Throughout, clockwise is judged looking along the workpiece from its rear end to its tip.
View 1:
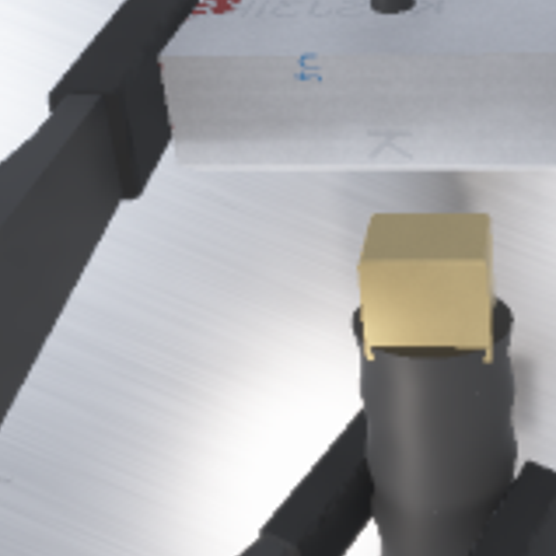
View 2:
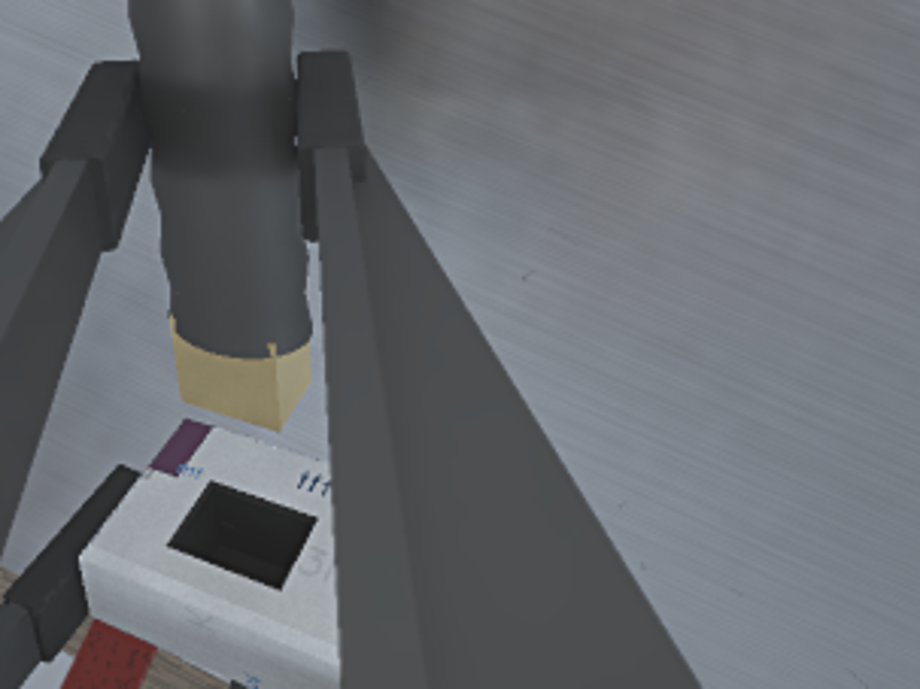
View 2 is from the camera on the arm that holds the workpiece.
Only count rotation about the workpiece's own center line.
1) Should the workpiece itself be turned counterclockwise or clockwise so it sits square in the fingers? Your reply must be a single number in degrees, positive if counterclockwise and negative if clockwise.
25.4
